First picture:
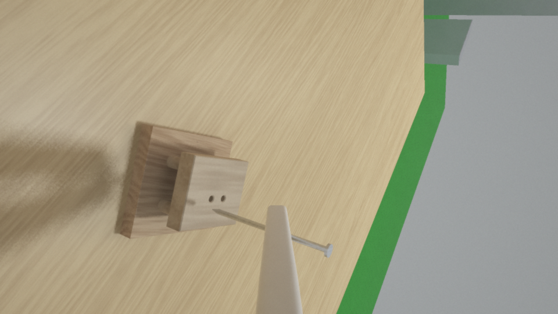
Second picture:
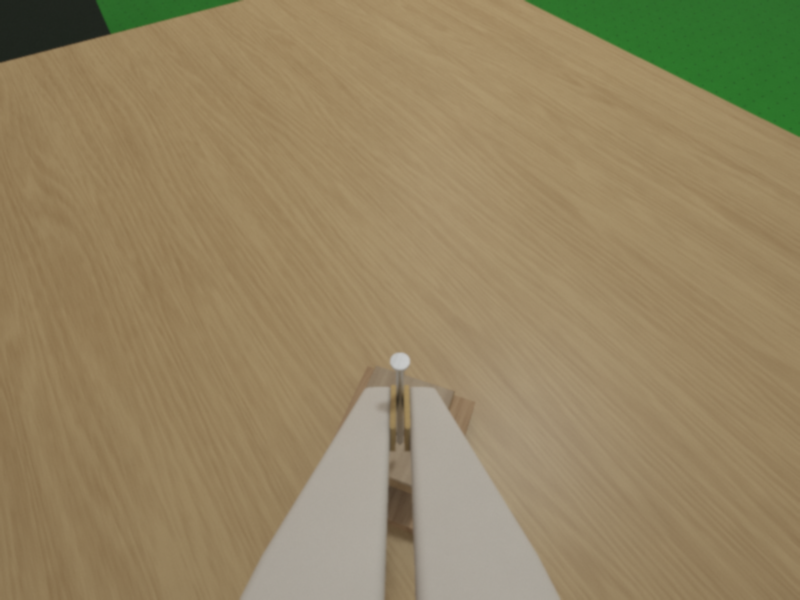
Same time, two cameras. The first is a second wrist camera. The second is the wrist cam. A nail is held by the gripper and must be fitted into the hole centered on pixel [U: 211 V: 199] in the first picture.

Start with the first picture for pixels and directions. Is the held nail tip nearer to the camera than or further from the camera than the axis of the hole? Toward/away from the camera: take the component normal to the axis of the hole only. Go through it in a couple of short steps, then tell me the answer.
The first picture: tip at [212, 209], hole at [211, 199]
The second picture: tip at [400, 445], hole at [399, 433]
Let g be the gap along the axis, d the offset away from the first picture's camera, and s the offset downward in the first picture
s ≈ 3.7 mm
In the first picture it looks 1.6 mm out along the axis: 0.79 g + 0.62 d - 0.01 s = 1.6
In the second picture it looks 0.0 mm across the axis (right is positive): 0.56 d + 0.83 s = 0.0
Solving: g = 6.4 mm, d = -5.5 mm
Answer: Nearer
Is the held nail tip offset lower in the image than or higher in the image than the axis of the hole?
Lower
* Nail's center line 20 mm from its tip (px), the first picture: [254, 224]
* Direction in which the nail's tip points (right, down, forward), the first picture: [-0.84, -0.19, 0.51]
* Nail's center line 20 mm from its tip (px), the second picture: [400, 417]
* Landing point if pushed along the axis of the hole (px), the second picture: [400, 452]
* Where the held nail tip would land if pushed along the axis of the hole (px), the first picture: [200, 205]
